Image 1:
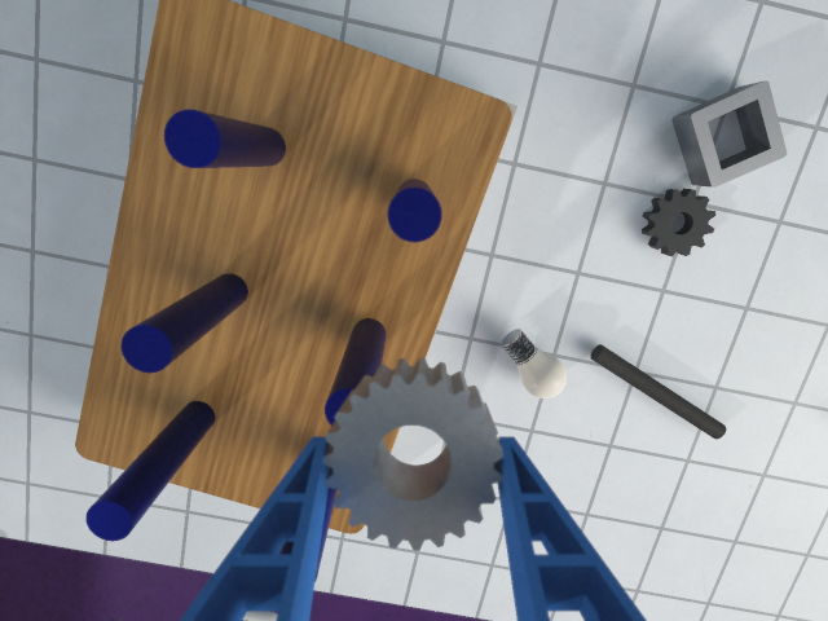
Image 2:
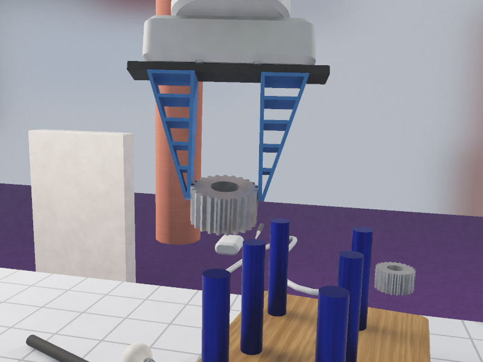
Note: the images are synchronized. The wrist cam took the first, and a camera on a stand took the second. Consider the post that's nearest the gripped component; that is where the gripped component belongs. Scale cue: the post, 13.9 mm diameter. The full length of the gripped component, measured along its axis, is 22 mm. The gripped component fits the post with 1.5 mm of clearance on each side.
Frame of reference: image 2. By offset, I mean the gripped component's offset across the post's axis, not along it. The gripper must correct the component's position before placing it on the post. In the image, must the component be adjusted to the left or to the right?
To the right
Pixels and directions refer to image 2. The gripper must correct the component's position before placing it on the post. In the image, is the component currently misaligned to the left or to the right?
To the left
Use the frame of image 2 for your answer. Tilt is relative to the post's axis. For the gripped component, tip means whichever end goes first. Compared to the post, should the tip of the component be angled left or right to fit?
Right.
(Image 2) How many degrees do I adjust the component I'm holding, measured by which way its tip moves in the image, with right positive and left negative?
2°
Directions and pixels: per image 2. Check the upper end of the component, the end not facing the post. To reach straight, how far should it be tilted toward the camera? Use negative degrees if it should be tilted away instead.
-11°
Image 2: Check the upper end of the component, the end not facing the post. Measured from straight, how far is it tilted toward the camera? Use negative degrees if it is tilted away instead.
11°
